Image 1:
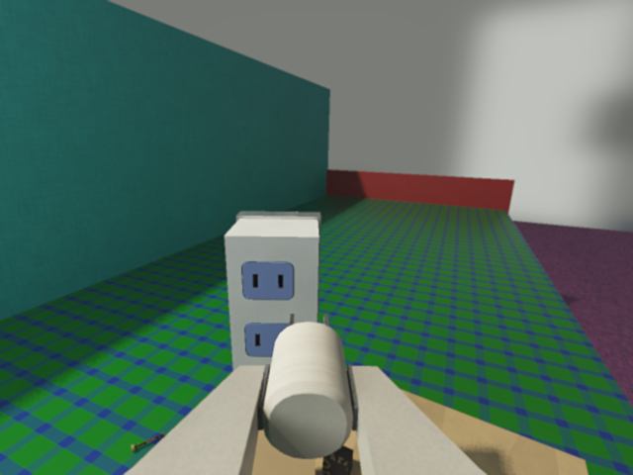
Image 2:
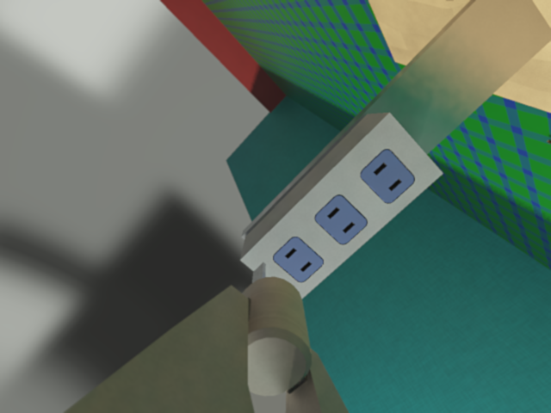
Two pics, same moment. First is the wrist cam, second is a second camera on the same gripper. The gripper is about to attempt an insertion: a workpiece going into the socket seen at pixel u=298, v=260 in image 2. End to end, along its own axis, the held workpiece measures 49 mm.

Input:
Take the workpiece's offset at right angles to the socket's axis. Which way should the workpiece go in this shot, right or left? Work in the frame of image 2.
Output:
It should go right.
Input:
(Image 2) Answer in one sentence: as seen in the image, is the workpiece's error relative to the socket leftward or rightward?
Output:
Its error is leftward.
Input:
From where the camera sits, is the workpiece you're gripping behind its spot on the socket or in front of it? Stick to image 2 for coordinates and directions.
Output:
In front
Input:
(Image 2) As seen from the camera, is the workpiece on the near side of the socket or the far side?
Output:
near
